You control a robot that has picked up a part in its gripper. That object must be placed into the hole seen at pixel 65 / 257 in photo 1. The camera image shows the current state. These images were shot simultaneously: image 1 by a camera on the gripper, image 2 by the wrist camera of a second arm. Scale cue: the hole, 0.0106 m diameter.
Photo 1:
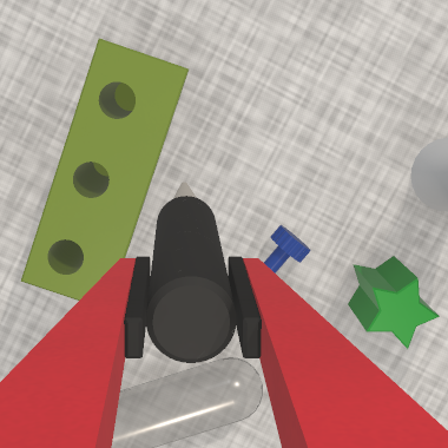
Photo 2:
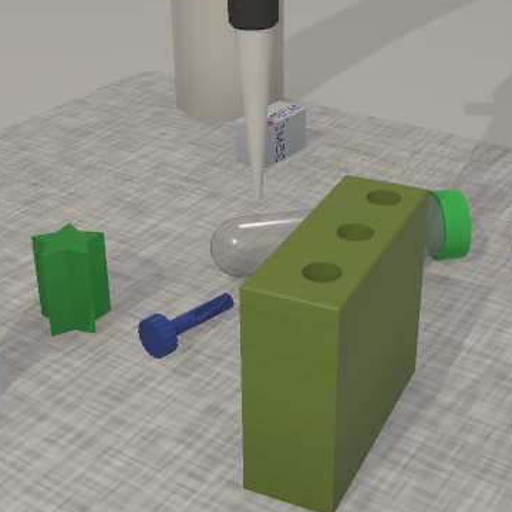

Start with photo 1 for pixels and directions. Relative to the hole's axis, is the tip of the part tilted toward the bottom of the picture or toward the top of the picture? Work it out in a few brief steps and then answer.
Tip at [184, 185]
50 mm back along its center line: [186, 226]
If it were straight, that would be at [182, 218]
The difference has a component of 7.4 px toward the bottom of the picture
At about 4.59 px/mm, that's 7.4 / 4.59 = 1.6 mm
Its back end leans asin(1.6 / 50) = 2° that way, so its tip points toward the top of the picture
=> Up

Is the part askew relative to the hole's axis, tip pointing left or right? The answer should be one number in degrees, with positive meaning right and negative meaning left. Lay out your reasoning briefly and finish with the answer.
Tip at [184, 185]
50 mm back along its center line: [186, 226]
If it were straight, that would be at [182, 218]
The difference has a component of 4.1 px right
At about 4.67 px/mm, that's 4.1 / 4.67 = 0.9 mm
Its back end leans asin(0.9 / 50) = 1° that way, so its tip points left
=> -1

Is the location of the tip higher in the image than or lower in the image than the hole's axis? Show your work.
Tip at [184, 185], hole at [65, 257]
Gap along the axis ≈ 8.7 mm
Pushed straight in, it lands at [184, 181]
Its miss has a component of 76.4 px toward the top of the picture
Scale that way ≈ 3.4 px/mm
Offset = 76.4 / 3.4 = 22.5 mm
=> Higher

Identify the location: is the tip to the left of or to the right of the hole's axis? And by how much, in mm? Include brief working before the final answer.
Tip at [184, 185], hole at [65, 257]
Gap along the axis ≈ 8.7 mm
Pushed straight in, it lands at [184, 181]
Its miss has a component of 119.4 px right
Scale that way ≈ 3.45 px/mm
Offset = 119.4 / 3.45 = 34.6 mm
=> Right, 34.6 mm
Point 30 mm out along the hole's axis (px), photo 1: [47, 284]
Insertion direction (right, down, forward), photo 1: [0.02, -0.13, 0.99]
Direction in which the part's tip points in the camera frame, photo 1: [0.00, -0.16, 0.99]
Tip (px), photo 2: [258, 199]
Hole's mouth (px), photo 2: [384, 197]
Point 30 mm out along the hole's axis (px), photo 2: [389, 101]
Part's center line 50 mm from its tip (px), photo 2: [253, 17]
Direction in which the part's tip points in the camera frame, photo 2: [0.02, 0.90, 0.44]
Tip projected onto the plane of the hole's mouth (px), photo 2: [258, 227]

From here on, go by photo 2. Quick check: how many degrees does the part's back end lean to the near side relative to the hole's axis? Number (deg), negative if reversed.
-2

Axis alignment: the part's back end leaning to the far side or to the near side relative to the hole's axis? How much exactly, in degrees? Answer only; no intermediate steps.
Far side, 2 degrees
